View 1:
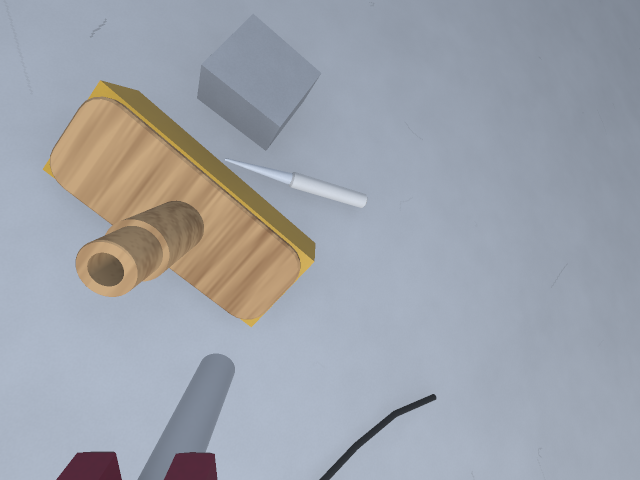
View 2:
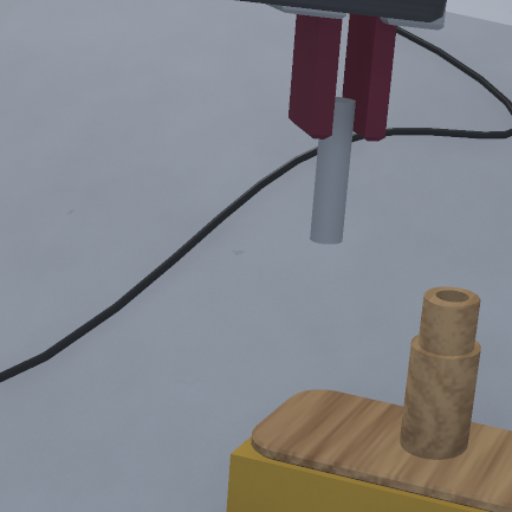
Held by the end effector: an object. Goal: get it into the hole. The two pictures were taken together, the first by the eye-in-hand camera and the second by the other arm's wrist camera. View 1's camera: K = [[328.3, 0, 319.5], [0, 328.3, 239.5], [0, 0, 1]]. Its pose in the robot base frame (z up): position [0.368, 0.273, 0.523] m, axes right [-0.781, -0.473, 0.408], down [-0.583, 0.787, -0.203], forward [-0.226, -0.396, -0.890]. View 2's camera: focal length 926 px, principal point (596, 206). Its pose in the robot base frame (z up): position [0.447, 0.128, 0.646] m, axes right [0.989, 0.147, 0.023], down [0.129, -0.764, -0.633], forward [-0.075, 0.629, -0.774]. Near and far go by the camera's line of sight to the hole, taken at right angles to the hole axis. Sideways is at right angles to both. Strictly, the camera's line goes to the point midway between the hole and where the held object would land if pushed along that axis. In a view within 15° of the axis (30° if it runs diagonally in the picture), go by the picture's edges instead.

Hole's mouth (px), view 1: (105, 269)
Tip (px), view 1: (217, 368)
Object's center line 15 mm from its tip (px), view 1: (196, 415)
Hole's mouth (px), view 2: (452, 296)
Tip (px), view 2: (326, 239)
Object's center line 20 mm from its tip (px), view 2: (332, 172)
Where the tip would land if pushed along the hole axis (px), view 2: (323, 273)
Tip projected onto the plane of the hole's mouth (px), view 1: (228, 344)
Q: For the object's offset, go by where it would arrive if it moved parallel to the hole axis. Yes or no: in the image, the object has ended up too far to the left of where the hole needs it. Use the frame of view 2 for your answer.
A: Yes
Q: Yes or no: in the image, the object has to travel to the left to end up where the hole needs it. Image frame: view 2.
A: No
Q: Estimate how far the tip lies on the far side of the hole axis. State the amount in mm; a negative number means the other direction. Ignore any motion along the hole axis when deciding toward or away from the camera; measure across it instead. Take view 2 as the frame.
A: +9.5
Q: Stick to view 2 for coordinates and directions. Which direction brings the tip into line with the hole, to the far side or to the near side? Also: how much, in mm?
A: 9.5 mm to the near side
